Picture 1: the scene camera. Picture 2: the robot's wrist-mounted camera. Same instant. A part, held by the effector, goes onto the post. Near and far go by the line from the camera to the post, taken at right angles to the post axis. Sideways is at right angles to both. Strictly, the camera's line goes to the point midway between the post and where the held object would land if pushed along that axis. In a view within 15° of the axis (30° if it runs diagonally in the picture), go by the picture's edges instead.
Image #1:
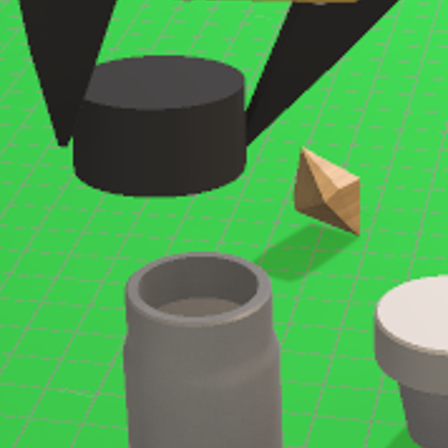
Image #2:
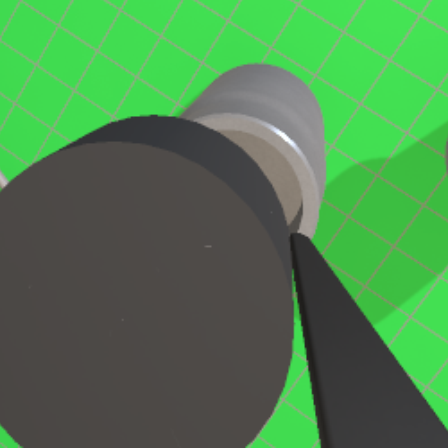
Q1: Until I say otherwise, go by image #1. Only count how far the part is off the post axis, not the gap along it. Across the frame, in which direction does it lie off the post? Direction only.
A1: left

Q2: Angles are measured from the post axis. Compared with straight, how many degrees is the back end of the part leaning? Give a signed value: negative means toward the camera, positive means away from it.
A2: +6°

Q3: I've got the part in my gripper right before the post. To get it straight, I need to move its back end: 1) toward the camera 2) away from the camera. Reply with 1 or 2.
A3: 1

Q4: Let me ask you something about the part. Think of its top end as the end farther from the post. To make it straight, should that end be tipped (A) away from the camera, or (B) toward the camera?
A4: B

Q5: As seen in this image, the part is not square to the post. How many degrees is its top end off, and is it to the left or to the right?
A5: 2 degrees, to the right

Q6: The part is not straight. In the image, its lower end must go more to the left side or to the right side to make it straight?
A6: right

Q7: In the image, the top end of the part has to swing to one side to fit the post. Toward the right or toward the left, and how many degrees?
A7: Toward the left, 2°

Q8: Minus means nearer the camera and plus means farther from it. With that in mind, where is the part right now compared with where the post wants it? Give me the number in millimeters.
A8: +2.5 mm

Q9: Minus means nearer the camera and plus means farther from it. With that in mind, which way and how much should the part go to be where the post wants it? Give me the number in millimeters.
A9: -2.5 mm

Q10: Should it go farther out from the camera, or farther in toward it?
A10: Farther in toward the camera, 2.5 mm.
